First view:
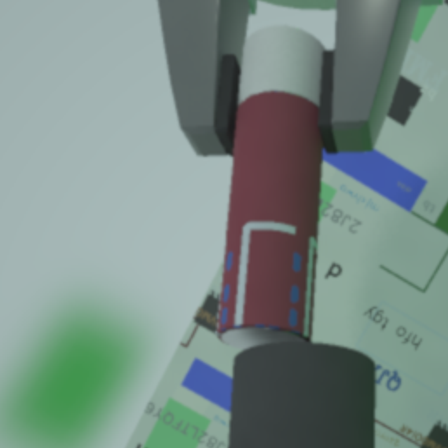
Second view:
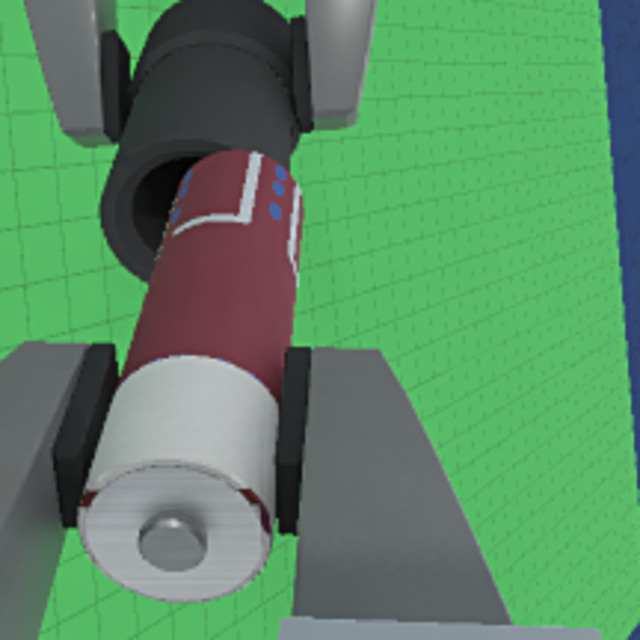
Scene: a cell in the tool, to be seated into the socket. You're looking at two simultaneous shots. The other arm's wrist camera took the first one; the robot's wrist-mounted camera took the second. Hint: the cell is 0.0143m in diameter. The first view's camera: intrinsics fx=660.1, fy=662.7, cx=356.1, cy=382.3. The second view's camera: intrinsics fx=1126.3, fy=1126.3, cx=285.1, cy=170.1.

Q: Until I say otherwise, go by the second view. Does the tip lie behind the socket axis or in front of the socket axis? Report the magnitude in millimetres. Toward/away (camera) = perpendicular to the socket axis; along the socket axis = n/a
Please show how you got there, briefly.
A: The second view: tip at (240, 206), socket at (192, 220)
The first view: tip at (264, 341), socket at (305, 362)
Let g be the gap along the axis, d the offset away from the second view's camera, and s the offset to the right in the second view
s ≈ 5.0 mm
In the second view it looks -2.6 mm out along the axis: 0.51 g + 0.86 d - 0.03 s = -2.6
In the first view it looks 2.9 mm out along the axis: 0.96 g - 0.25 d - 0.1 s = 2.9
Solving: g = 2.4 mm, d = -4.3 mm
=> 4.3 mm in front

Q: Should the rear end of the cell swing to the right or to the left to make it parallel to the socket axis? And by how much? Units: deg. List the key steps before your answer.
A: Tip at (240, 206)
50 mm back along its center line: (174, 536)
If it were straight, that would be at (195, 546)
The difference has a component of 22.9 px to the left
At about 13.85 px/mm, that's 22.9 / 13.85 = 1.7 mm
Its rear end leans asin(1.7 / 50) = 2° that way, so its tip points to the right
=> 2 degrees right

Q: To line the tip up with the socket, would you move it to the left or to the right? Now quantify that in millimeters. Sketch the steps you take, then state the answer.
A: Tip at (240, 206), socket at (192, 220)
Gap along the axis ≈ 2.4 mm
Pushed straight in, it lands at (241, 195)
Its miss has a component of 44.0 px to the right
Scale that way ≈ 8.76 px/mm
Offset = 44.0 / 8.76 = 5.0 mm
=> 5.0 mm left
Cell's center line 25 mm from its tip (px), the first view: (275, 190)
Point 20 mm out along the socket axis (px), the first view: (309, 242)
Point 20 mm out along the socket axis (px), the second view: (172, 321)
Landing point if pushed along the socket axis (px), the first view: (263, 357)
